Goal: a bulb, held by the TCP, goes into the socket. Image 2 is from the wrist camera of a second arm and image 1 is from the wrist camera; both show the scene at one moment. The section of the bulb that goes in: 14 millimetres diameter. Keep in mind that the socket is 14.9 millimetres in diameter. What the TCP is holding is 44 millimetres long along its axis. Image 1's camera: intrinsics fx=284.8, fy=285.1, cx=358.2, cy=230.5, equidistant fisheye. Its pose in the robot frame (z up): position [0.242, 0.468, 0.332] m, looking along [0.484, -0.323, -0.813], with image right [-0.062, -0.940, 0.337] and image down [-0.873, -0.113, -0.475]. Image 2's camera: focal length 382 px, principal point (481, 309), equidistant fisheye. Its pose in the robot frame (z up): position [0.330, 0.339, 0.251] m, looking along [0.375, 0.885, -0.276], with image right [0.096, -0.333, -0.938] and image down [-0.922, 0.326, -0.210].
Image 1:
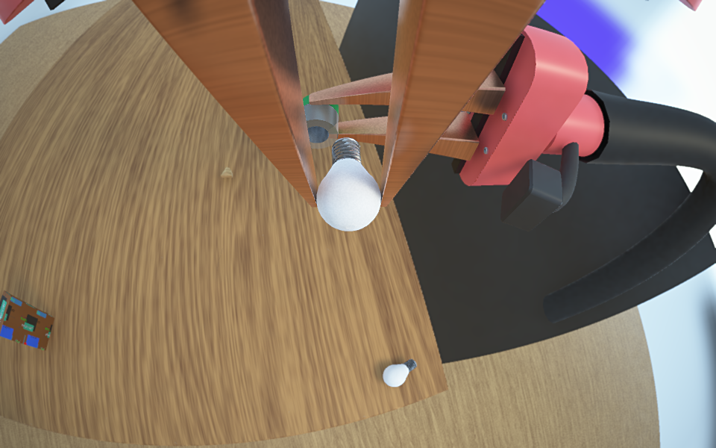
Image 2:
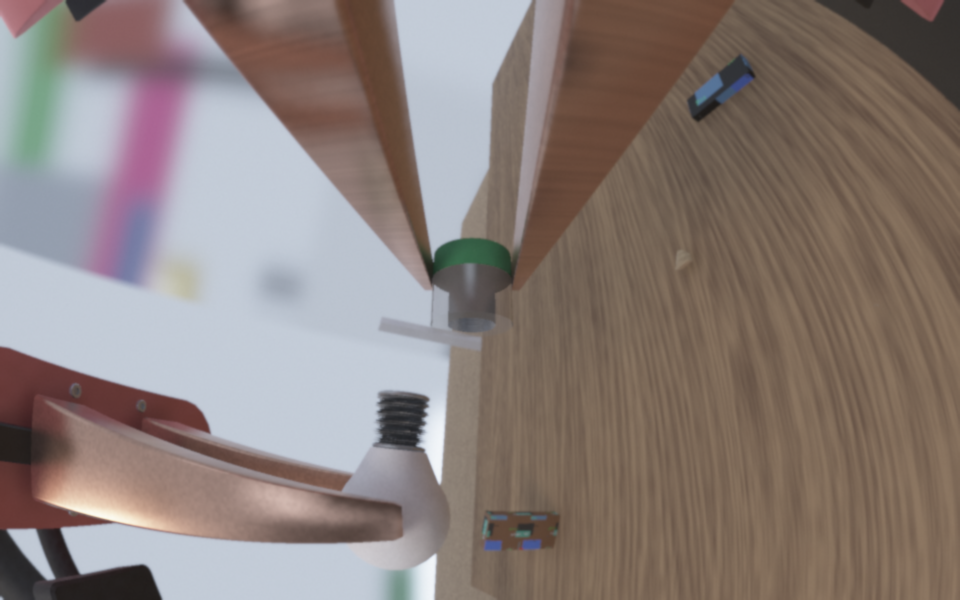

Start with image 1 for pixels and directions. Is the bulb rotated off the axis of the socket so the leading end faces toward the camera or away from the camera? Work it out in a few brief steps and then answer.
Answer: If it were straight, the bulb would be seen about 50° from end-on
It's seen about 46° from end-on
Its tail end leans 50 - 46 = 4° toward the camera, so its leading end points away from the camera
So: Away

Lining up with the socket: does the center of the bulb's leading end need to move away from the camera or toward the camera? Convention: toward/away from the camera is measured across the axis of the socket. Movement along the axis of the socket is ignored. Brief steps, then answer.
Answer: Image 1: leading end at (345, 146), socket at (316, 134)
Image 2: leading end at (403, 395), socket at (471, 325)
Let g be the gap along the axis, d the offset away from image 1's camera, and s the offset to the right in image 1
s ≈ 16.0 mm
In image 1 it looks 4.8 mm out along the axis: 0.74 g + 0.68 d - 0.04 s = 4.8
In image 2 it looks -17.0 mm across the axis (right is positive): 1.0 d + 0.08 s = -17.0
Solving: g = 24.1 mm, d = -18.3 mm
So: Away

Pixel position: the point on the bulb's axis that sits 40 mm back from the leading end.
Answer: (349, 217)

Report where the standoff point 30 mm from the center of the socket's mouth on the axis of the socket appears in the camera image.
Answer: (313, 176)

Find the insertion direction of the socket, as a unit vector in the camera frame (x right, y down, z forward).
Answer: [-0.03, -0.92, 0.40]

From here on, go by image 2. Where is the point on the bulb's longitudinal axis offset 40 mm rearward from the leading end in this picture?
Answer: (391, 550)

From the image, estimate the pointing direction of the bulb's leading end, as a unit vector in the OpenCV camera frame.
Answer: [0.06, -0.92, 0.38]

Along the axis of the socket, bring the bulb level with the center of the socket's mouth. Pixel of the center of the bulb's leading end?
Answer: (408, 305)

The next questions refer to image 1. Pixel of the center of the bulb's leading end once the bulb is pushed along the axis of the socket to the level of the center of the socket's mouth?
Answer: (345, 113)
